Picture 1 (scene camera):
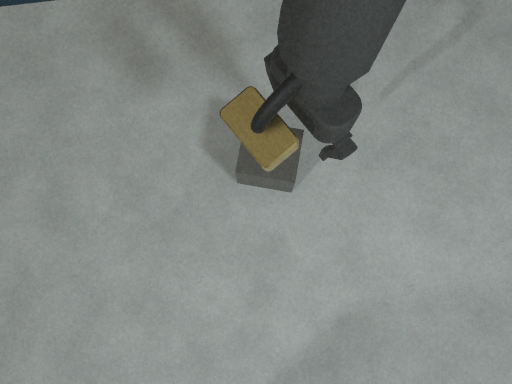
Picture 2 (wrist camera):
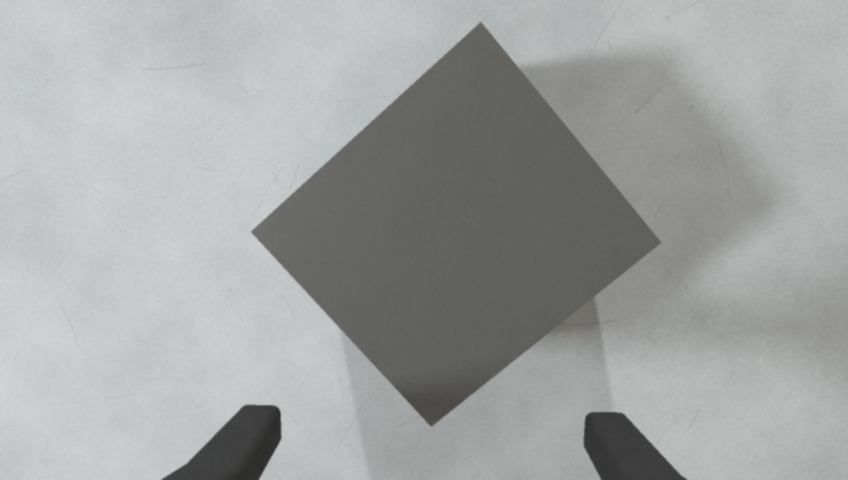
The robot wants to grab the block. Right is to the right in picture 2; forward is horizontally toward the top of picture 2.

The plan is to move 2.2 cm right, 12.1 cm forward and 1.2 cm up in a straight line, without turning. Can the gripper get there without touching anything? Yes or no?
Yes
